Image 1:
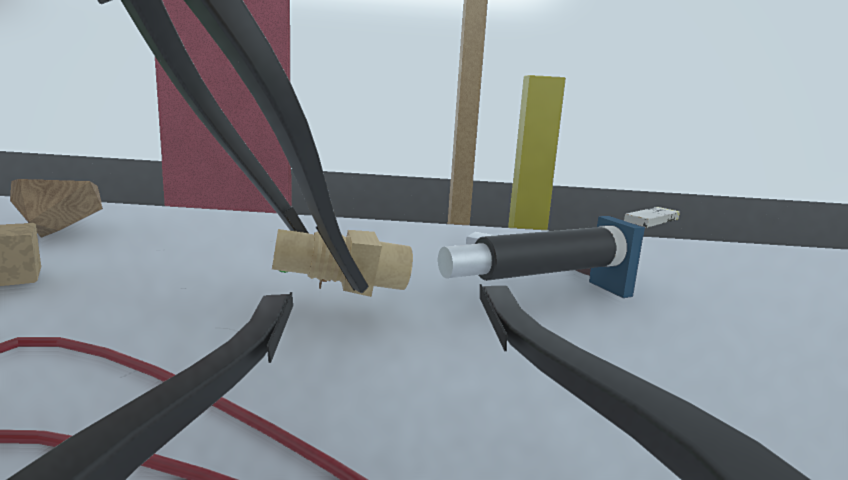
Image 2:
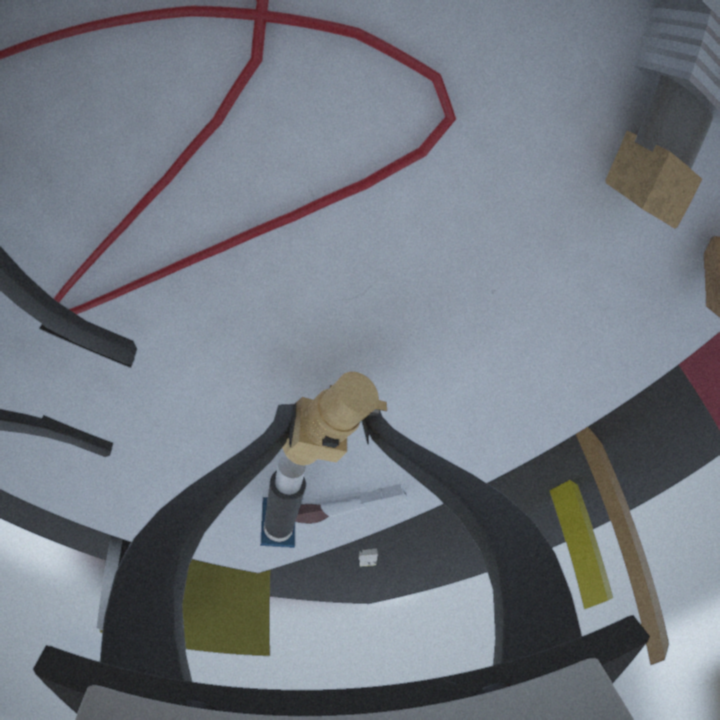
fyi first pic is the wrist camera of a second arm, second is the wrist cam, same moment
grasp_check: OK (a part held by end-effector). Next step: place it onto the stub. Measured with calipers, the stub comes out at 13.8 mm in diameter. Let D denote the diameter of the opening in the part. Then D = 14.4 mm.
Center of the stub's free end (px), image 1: (445, 262)
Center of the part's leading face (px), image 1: (406, 268)
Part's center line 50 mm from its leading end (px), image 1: (286, 250)
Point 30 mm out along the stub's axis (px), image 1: (380, 269)
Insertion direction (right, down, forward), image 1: [0.89, -0.07, 0.44]
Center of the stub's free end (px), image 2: (291, 466)
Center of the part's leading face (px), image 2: (301, 445)
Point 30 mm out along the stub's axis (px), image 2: (299, 433)
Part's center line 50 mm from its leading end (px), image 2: (352, 397)
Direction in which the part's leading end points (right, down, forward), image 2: [-0.47, 0.50, 0.73]
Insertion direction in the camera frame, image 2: [-0.24, 0.68, 0.70]
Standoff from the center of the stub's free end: 17.0 mm
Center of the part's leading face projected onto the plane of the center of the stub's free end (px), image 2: (296, 463)
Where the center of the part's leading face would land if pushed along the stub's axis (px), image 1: (442, 264)
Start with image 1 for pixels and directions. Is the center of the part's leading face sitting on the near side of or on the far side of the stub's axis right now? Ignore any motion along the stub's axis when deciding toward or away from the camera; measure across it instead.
Far side
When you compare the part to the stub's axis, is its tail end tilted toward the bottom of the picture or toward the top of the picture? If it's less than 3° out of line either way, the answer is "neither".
Up
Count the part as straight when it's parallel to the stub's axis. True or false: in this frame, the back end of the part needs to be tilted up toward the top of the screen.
False
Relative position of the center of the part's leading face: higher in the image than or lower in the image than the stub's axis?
Lower
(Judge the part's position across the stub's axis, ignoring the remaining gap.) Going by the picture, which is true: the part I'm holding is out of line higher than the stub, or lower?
lower
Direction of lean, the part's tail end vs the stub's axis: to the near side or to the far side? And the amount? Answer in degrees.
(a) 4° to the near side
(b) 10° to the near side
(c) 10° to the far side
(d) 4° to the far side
c
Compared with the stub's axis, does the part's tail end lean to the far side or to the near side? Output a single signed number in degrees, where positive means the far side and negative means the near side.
+10
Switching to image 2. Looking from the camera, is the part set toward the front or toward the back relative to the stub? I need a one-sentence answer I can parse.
It is set toward the back.
